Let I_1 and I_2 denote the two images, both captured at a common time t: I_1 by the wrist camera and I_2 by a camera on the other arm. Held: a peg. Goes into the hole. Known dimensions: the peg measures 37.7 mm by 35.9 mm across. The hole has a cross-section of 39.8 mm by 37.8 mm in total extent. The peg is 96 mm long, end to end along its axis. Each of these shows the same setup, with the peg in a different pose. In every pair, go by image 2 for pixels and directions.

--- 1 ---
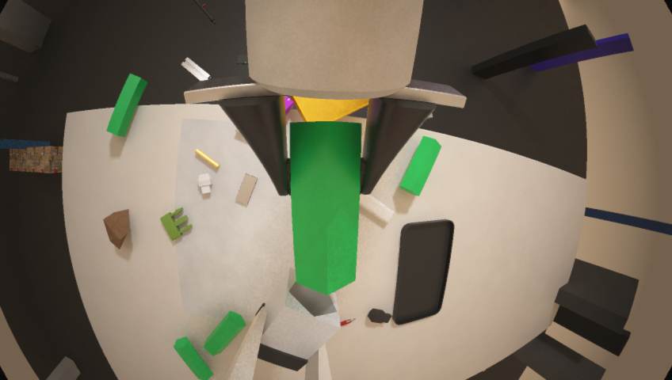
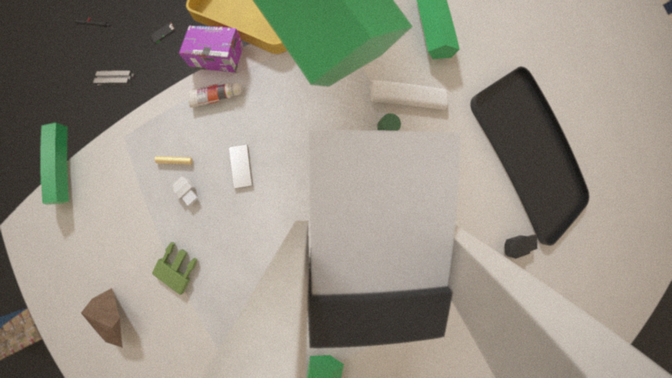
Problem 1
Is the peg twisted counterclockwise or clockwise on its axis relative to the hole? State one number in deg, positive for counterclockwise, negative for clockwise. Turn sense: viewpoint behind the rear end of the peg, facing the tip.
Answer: 0
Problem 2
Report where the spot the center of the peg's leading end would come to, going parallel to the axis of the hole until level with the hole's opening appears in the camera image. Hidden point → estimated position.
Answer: x=361, y=131

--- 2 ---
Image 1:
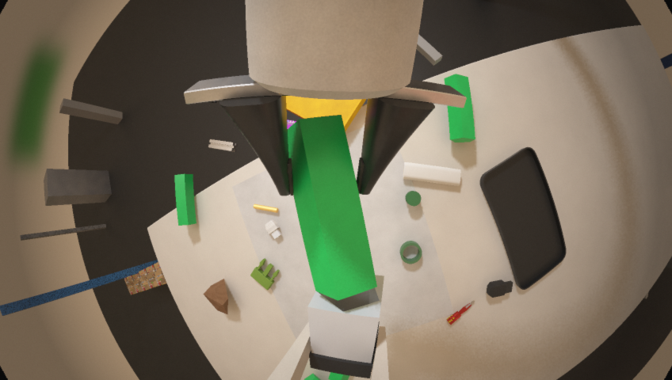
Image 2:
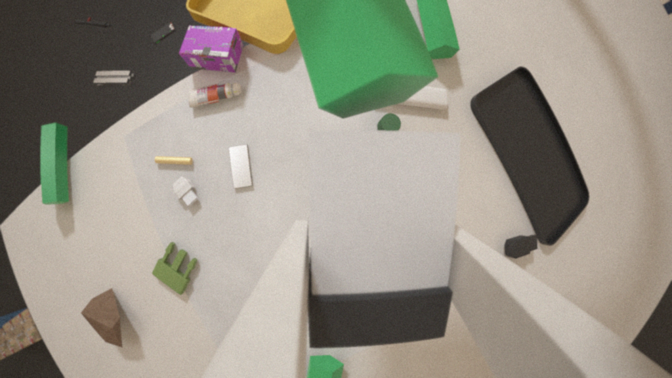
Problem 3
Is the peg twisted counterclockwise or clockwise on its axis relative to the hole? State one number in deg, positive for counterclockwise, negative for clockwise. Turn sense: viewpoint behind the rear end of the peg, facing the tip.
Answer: -4
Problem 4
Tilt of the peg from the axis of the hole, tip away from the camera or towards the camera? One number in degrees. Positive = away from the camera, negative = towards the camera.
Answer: -8
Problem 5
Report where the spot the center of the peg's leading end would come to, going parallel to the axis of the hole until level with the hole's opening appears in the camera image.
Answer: x=378, y=131

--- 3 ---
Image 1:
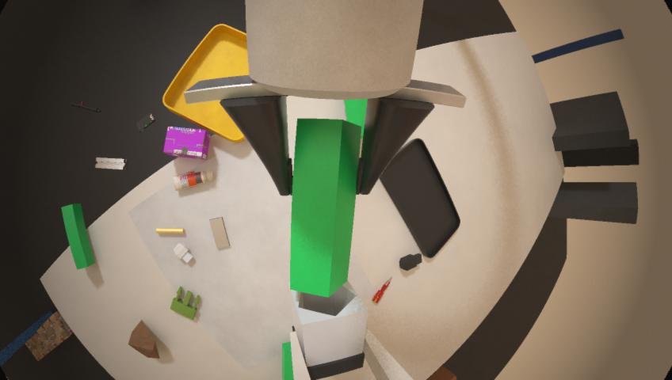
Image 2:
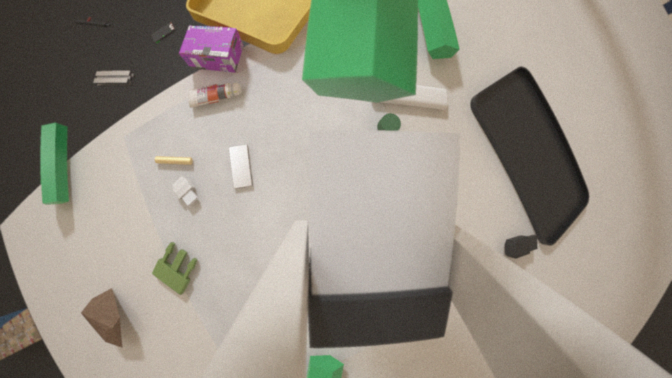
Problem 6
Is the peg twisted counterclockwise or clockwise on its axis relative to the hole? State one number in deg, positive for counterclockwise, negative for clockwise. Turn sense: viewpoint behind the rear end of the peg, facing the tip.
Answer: 5
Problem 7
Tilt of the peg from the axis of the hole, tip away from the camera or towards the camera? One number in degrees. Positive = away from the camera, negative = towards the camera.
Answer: -5
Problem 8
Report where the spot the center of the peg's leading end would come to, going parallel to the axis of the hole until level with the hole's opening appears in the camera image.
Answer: x=357, y=131

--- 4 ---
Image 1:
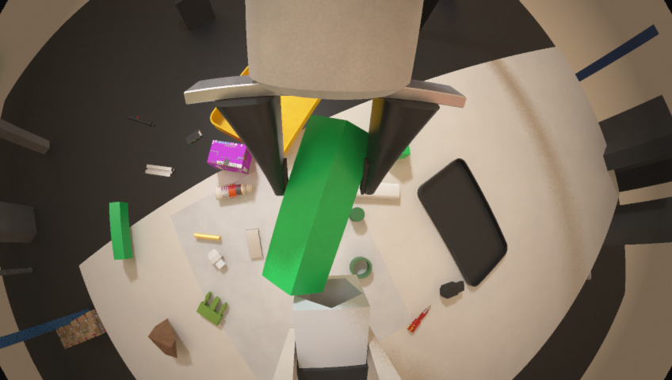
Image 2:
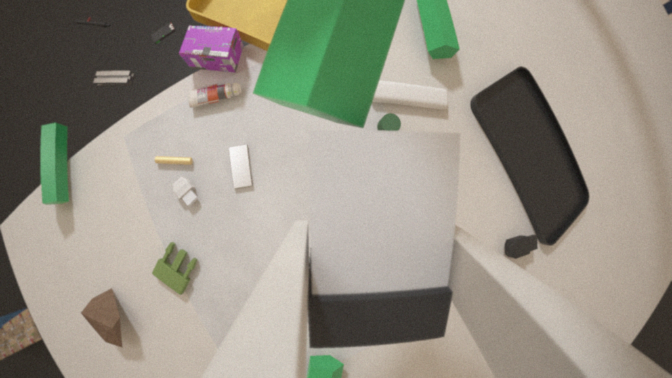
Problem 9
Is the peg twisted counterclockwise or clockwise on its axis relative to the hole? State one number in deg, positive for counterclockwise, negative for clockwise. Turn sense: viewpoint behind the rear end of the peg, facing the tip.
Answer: 0
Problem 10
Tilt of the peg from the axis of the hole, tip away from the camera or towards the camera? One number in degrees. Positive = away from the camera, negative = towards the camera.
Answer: -1
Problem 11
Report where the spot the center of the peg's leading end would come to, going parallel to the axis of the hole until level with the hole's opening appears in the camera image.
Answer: x=308, y=131

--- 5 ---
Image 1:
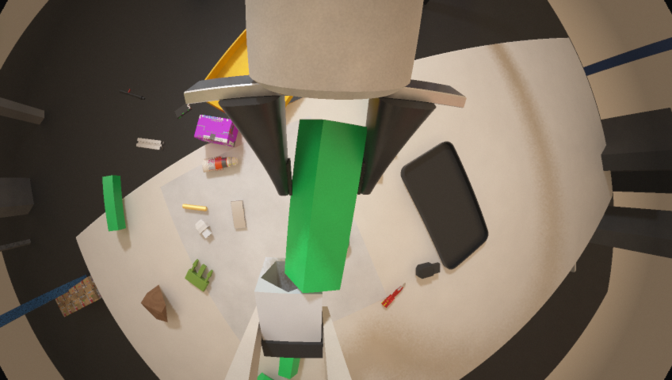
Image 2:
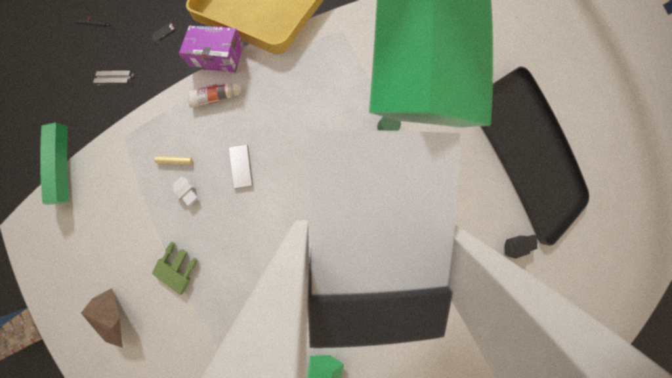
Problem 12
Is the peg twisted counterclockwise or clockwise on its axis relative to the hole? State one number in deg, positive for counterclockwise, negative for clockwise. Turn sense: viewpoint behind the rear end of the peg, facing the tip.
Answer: -22
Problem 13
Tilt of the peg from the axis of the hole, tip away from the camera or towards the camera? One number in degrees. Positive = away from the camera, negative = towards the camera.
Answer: -2
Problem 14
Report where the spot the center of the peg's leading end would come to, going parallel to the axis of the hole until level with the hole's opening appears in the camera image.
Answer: x=429, y=132

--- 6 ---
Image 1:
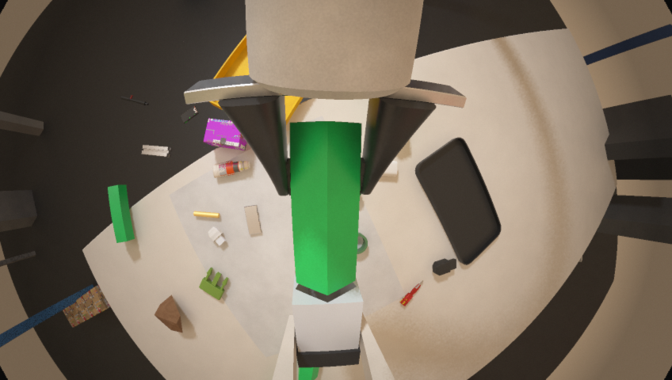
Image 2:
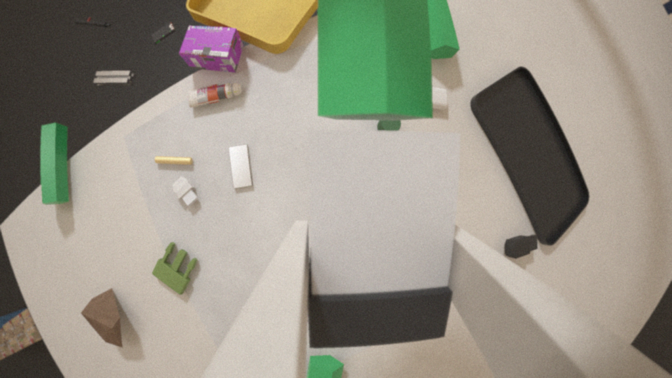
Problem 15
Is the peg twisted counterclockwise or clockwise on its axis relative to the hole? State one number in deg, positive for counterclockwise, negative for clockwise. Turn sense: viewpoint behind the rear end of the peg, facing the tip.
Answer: 0
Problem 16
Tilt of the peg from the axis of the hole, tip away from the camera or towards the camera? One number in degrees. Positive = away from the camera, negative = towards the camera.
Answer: 0
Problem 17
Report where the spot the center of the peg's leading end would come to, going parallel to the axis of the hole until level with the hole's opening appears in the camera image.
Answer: x=373, y=131
